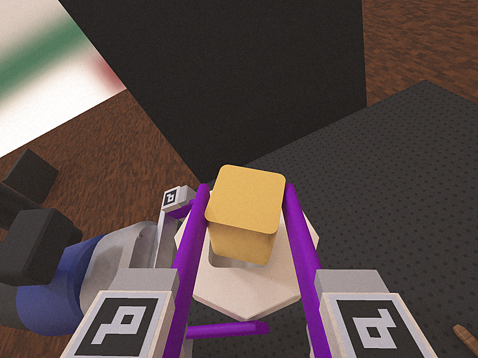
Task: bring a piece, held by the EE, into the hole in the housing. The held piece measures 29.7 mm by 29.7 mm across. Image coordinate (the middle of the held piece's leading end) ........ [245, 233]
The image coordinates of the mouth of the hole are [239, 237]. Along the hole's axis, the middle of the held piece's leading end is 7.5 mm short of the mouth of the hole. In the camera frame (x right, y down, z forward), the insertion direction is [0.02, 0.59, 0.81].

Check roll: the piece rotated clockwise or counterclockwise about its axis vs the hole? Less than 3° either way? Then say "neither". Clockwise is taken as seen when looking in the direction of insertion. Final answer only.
clockwise
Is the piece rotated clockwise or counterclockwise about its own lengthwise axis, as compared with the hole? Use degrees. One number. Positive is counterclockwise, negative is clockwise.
-12.5
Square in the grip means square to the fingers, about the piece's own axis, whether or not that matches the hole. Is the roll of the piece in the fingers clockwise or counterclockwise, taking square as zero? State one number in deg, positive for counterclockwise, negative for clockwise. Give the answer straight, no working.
-12.5
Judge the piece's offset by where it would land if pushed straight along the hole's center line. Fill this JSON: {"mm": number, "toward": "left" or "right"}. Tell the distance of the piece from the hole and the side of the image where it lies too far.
{"mm": 4, "toward": "right"}
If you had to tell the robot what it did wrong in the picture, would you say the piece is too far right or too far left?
I'd say it's too far right.
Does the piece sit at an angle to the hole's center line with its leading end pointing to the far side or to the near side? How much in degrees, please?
near side, 0.4°
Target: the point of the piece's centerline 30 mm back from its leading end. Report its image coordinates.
[246, 204]
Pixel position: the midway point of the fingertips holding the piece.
[246, 197]
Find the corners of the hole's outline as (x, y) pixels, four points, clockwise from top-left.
[212, 211], [267, 211], [270, 267], [207, 267]
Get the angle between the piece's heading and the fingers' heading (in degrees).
64.2°
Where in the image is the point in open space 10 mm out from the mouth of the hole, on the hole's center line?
[238, 230]
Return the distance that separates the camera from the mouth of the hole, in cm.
14.7 cm
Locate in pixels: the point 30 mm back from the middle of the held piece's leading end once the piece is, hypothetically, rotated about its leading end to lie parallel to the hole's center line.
[245, 205]
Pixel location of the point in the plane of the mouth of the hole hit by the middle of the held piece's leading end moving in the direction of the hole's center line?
[245, 238]
